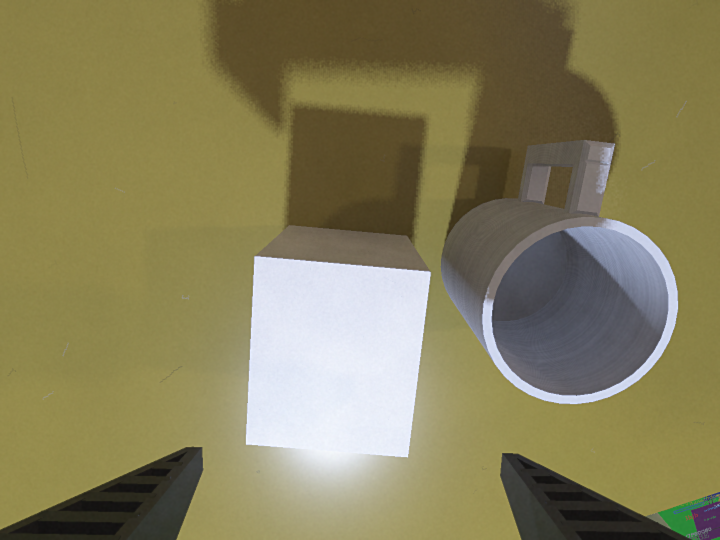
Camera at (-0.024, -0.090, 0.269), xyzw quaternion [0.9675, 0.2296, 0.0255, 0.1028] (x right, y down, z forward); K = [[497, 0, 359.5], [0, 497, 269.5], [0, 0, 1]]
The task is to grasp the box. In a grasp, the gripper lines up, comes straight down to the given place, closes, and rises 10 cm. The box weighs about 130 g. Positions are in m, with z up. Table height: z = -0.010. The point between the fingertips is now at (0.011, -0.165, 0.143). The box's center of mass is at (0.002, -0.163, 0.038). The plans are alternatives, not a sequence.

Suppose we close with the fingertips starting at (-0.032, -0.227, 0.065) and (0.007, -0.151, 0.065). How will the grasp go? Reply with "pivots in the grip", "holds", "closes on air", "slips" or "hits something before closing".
hits something before closing

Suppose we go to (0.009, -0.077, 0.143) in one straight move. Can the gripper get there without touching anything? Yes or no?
Yes

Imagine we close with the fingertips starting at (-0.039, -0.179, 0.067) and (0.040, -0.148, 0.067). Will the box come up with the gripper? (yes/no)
yes

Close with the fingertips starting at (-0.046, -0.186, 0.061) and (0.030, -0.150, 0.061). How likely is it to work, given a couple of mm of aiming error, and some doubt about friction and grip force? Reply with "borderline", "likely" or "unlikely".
borderline

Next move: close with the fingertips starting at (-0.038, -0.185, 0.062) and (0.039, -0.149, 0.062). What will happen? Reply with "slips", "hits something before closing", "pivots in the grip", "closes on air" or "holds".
holds
